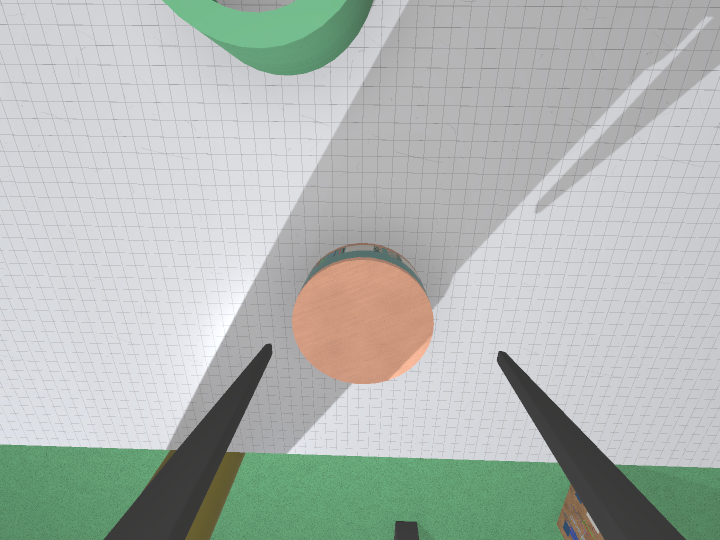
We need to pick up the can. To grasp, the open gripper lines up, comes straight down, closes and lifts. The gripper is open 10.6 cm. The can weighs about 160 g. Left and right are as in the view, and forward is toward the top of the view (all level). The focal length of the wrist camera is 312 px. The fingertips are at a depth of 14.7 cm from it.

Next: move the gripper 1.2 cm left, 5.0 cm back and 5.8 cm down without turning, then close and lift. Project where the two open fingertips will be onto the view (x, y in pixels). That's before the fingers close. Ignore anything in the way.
(286, 360) and (437, 365)

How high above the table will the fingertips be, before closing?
1.6 cm

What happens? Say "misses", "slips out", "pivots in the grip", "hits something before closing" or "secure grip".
slips out

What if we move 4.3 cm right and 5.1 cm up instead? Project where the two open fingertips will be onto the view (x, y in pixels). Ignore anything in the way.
(361, 446) and (703, 458)

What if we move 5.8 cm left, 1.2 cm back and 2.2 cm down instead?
(183, 342) and (373, 348)

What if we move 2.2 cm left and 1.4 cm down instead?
(237, 332) and (443, 338)
